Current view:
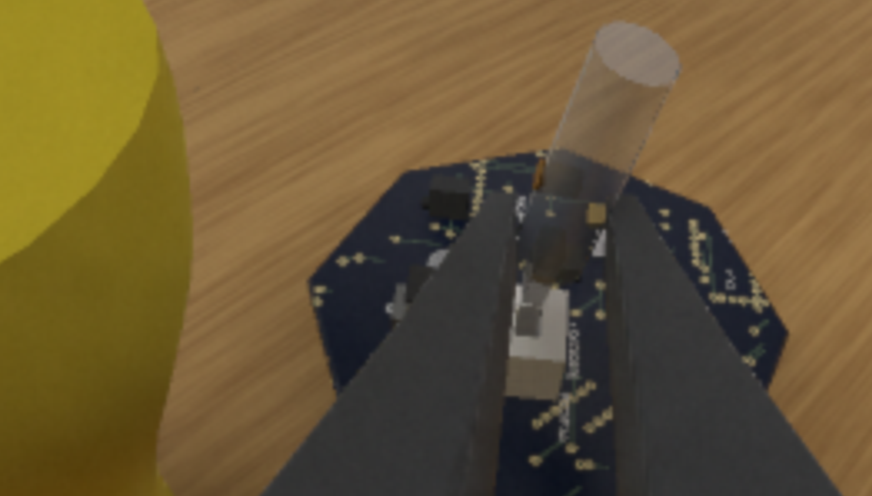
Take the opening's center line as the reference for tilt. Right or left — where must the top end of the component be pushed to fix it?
It must be pushed to the left.
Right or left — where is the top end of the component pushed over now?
It is pushed over to the right.
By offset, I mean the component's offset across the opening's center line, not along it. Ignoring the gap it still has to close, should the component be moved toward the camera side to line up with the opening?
Yes
